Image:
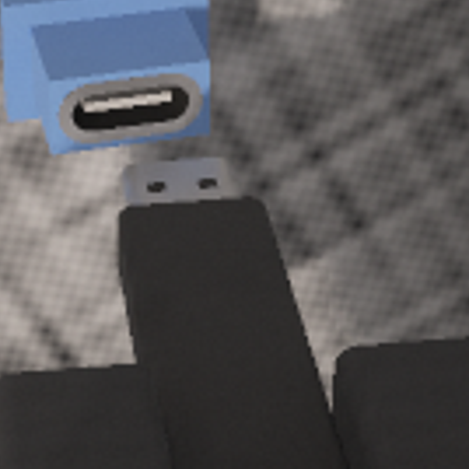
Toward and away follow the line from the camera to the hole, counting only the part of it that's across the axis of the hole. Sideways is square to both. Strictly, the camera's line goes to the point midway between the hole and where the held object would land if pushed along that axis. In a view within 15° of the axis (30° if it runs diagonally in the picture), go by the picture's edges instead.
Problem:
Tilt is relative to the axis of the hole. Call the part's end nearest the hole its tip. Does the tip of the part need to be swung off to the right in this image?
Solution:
No.
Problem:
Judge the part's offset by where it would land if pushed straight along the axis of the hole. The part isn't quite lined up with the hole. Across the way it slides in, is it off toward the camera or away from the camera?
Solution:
away
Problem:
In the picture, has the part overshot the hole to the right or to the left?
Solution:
It has overshot to the right.
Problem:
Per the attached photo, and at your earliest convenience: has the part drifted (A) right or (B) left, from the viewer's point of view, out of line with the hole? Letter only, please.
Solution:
A
